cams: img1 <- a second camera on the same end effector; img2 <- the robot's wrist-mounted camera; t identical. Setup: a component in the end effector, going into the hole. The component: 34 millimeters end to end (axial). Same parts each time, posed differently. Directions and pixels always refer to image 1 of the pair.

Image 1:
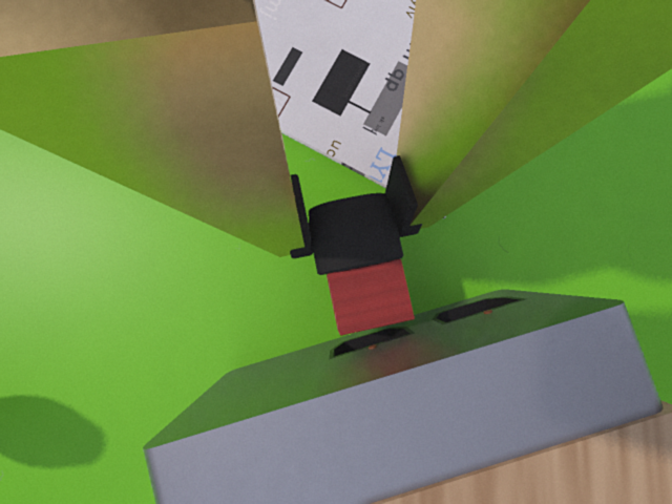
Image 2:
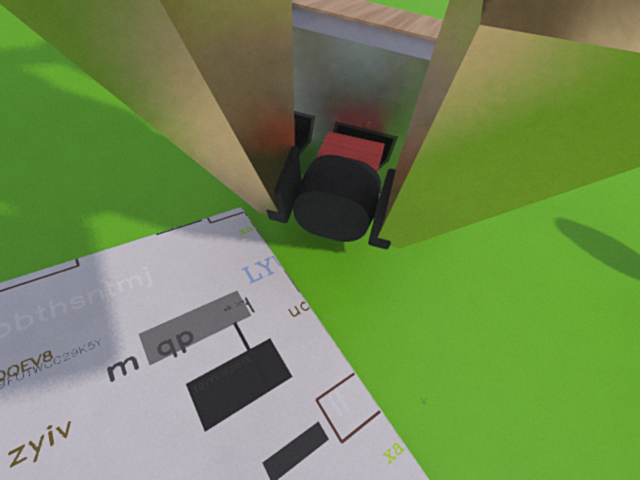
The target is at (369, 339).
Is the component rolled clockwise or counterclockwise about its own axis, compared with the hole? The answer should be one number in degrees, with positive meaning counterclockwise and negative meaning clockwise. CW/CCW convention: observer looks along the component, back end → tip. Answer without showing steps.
4.5
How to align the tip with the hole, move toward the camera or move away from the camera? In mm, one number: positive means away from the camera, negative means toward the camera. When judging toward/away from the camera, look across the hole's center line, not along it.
-1
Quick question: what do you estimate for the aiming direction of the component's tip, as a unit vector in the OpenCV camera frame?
[0.20, 0.98, -0.09]
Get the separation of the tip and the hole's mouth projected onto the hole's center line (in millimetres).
4 mm

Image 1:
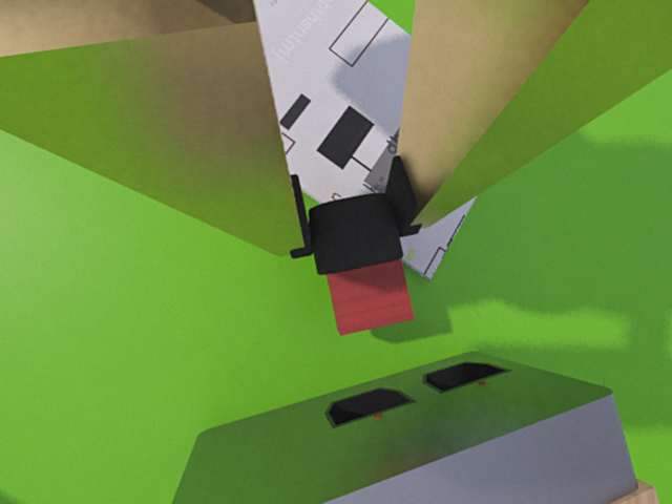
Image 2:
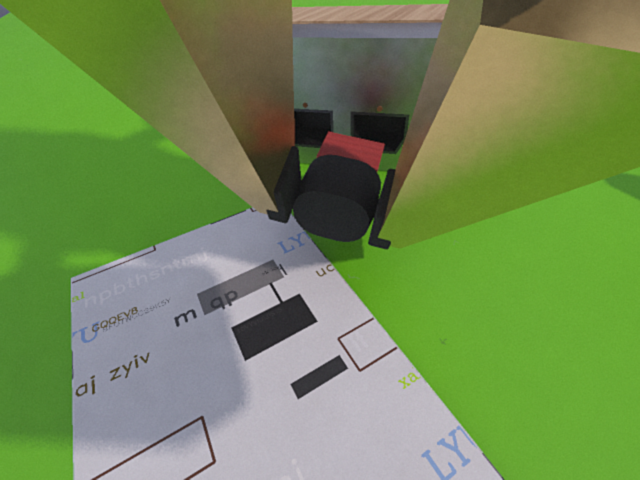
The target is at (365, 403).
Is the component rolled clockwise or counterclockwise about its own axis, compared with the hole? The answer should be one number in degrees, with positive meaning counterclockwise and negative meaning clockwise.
-9.3
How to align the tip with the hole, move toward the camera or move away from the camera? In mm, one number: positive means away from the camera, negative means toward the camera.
0
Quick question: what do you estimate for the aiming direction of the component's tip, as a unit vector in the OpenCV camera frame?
[0.20, 0.98, -0.09]
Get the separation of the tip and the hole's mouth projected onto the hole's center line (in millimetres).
20 mm

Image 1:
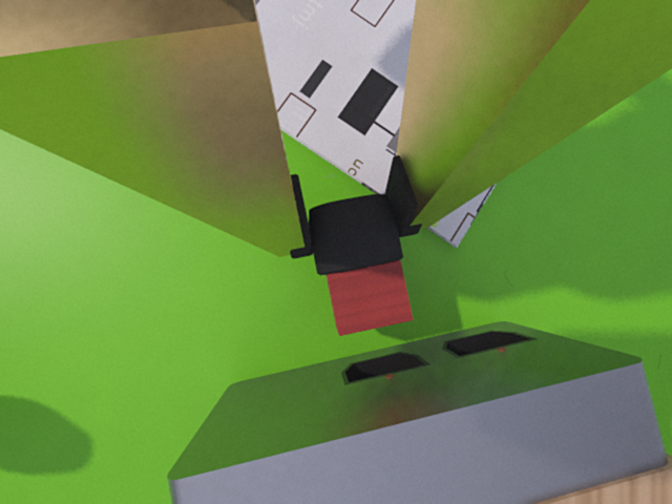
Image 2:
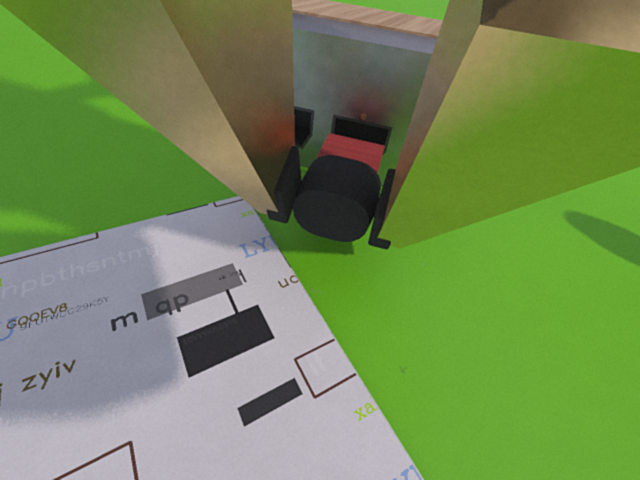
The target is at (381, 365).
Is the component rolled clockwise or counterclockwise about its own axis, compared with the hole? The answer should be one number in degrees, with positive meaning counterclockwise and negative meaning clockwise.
0.0
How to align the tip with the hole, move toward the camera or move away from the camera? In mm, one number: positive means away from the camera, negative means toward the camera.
0
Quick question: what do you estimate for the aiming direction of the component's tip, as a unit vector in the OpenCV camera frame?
[0.19, 0.98, -0.06]
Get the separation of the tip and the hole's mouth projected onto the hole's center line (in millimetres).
12 mm

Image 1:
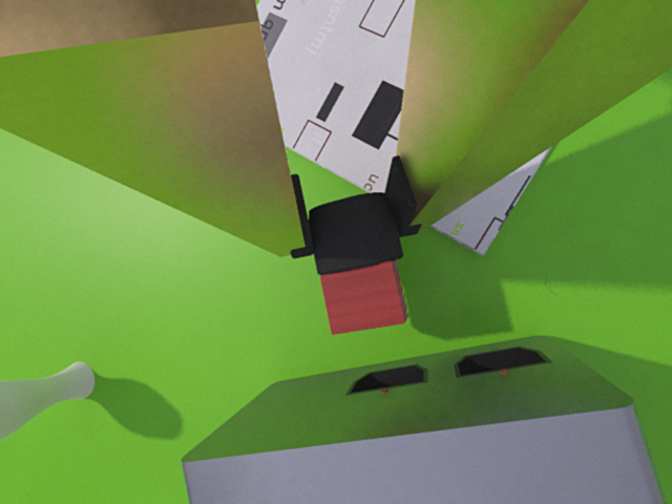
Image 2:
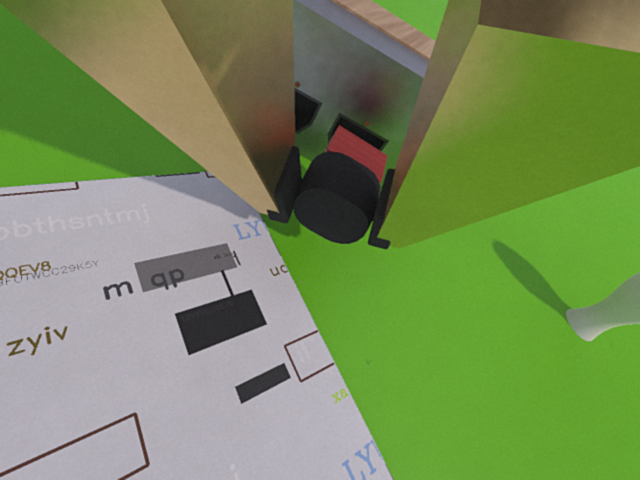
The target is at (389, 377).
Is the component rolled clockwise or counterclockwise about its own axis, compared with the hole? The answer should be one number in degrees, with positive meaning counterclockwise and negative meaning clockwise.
-2.0
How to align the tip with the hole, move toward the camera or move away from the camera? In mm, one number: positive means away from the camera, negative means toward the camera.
6
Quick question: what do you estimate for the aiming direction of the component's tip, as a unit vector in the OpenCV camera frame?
[0.20, 0.98, -0.09]
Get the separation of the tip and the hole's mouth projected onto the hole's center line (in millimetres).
17 mm

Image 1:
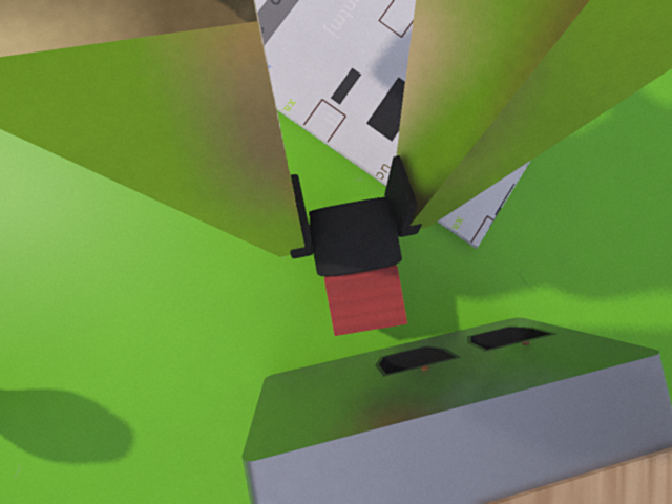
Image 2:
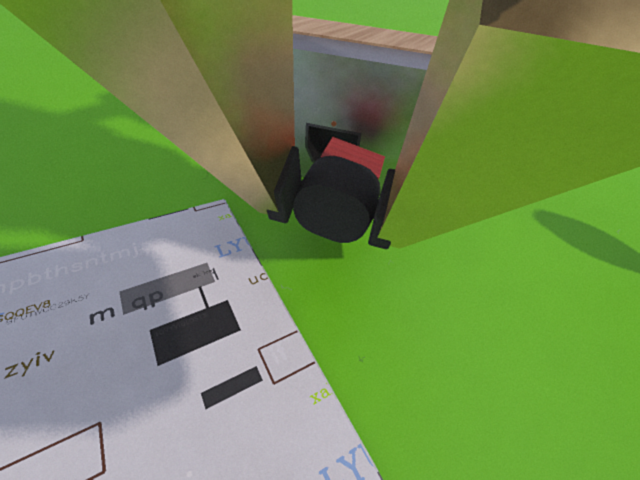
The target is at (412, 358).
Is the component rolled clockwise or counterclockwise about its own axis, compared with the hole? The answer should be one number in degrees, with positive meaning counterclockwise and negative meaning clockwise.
-9.5
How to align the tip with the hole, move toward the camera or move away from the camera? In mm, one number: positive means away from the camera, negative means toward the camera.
5
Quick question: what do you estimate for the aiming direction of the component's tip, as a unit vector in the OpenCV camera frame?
[0.18, 0.98, 0.04]
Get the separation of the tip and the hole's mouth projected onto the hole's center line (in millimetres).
14 mm

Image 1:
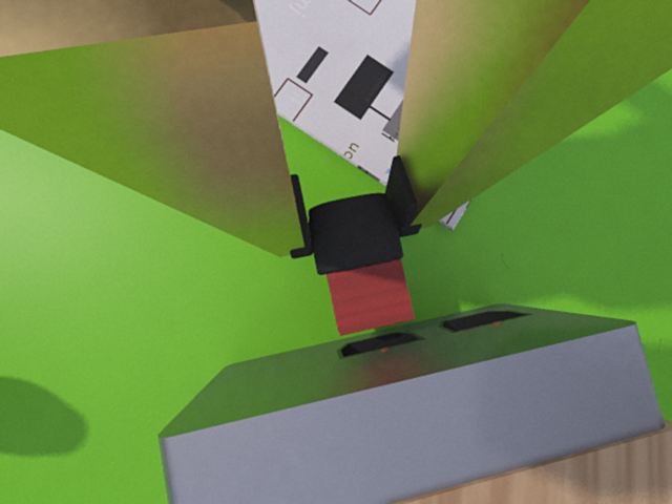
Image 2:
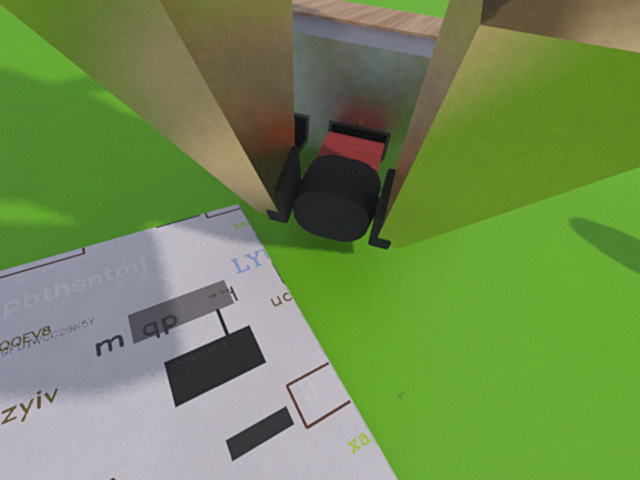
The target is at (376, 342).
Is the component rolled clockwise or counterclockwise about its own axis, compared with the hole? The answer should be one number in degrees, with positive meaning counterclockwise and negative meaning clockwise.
0.0
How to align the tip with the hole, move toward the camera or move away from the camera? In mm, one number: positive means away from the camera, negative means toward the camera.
0
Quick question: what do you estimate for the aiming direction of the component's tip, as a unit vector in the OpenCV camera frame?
[0.20, 0.98, -0.09]
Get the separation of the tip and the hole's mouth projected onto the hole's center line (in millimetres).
5 mm
